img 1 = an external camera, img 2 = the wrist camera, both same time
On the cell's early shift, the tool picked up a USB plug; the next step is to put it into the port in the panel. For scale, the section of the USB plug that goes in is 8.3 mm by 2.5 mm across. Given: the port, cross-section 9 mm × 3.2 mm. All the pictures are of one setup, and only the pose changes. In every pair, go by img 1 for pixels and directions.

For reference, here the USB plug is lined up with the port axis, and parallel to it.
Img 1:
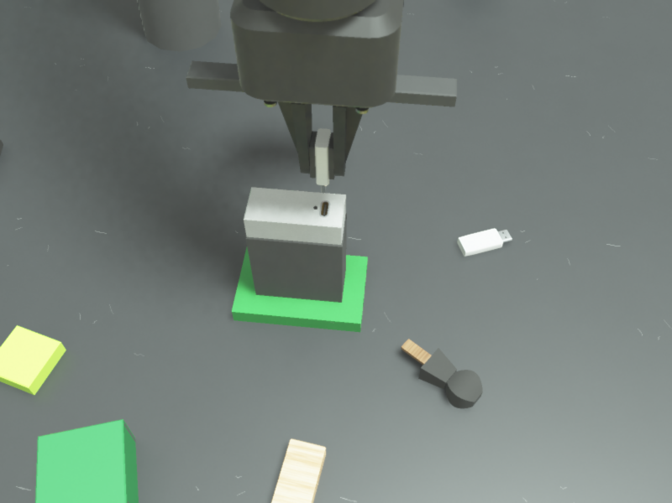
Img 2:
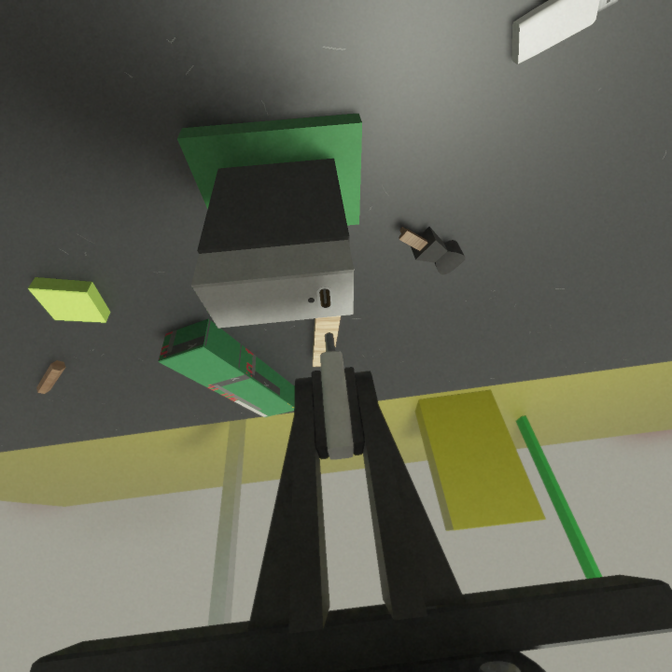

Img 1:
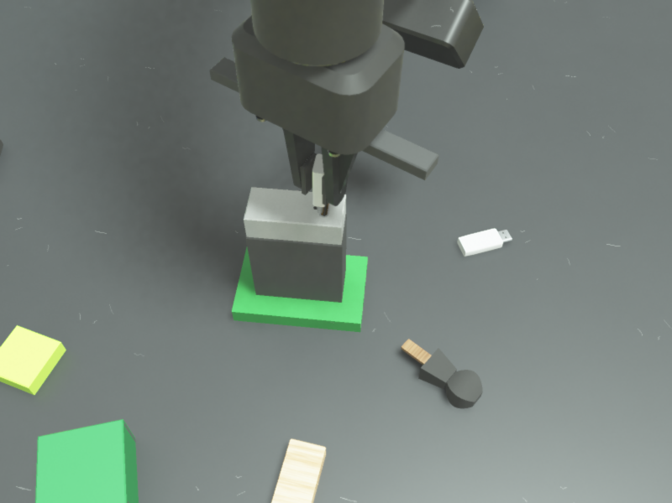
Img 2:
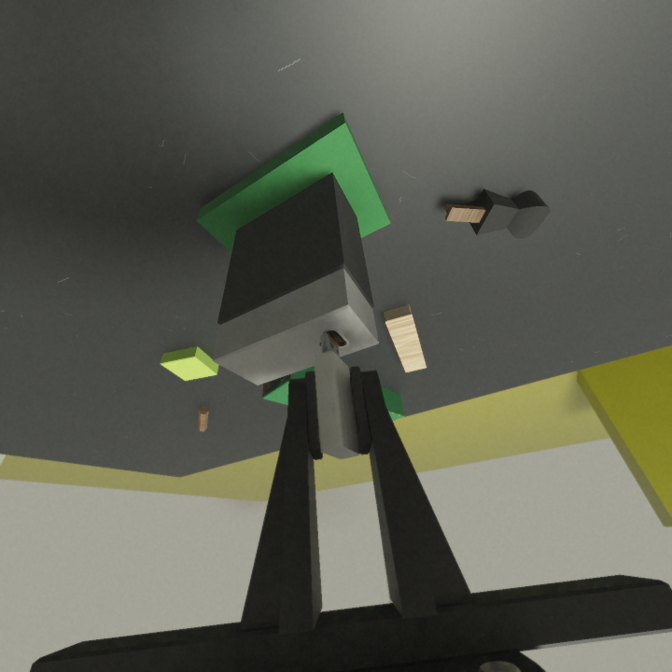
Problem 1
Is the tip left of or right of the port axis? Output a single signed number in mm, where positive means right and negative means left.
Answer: -2
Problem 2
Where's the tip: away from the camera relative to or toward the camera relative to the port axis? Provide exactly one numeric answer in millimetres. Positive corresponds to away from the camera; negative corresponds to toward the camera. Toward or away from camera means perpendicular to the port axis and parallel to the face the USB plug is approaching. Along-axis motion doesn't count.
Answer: 1
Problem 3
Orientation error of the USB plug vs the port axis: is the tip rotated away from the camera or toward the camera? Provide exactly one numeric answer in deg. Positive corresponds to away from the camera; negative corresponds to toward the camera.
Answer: 2
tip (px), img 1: (321, 207)
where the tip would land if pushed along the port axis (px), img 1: (321, 207)
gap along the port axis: 0 mm
